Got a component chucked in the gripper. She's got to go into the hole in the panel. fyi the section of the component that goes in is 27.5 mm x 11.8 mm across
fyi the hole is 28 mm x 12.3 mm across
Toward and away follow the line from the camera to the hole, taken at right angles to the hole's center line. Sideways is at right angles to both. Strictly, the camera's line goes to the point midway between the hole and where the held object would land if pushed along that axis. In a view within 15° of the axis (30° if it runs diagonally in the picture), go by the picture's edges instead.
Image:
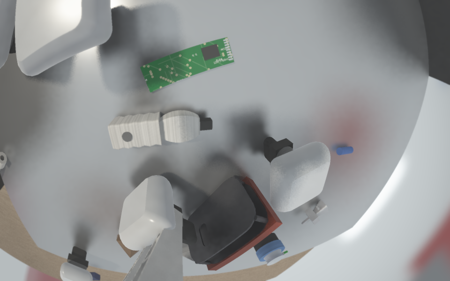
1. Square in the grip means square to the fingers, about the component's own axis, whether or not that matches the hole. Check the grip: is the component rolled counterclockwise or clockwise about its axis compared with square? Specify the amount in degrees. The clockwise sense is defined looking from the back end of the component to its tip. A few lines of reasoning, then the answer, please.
Across its tip, its midline runs from (189,223) to (193,244)
Square in the fingers, that would run from (188,224) to (195,243)
So it's rolled about 9° clockwise
=> 9° clockwise
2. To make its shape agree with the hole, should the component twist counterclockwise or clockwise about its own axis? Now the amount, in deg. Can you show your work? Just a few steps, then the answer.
Across its tip, its midline runs from (189,223) to (193,244)
Matched to the hole, that would run from (189,223) to (194,244)
So it's rolled about 1° clockwise
=> 1° counterclockwise
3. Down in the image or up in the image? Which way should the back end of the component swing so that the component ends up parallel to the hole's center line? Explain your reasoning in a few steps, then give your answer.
Tip at (191,233)
50 mm back along its center line: (150,215)
If it were straight, that would be at (145,220)
The difference has a component of 6.4 px up in the image
At about 1.12 px/mm, that's 6.4 / 1.12 = 5.7 mm
Its back end leans asin(5.7 / 50) = 7° that way, so its tip points down in the image
=> Down
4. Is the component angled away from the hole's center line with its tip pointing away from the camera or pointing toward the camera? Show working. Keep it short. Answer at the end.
If it were straight, the component would be seen about 56° from end-on
It's seen about 49° from end-on
Its back end leans 56 - 49 = 7° toward the camera, so its tip points away from the camera
=> Away
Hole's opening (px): (204,234)
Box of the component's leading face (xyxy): [186, 223, 197, 245]
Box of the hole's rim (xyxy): [198, 222, 210, 246]
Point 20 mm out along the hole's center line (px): (188,230)
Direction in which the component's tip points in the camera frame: [0.58, 0.62, 0.52]
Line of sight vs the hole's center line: 52°
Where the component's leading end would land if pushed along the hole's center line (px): (201,235)
